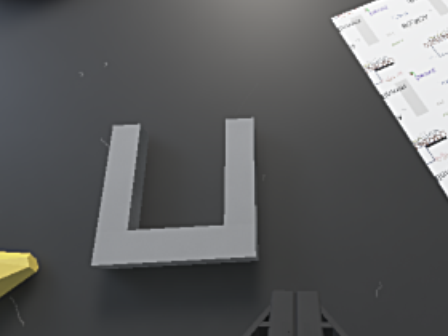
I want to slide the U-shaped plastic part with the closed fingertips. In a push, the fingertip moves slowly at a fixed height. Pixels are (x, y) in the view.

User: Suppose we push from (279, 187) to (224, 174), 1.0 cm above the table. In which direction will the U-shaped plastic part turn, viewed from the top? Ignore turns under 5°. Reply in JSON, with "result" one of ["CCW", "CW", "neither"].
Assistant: {"result": "CCW"}
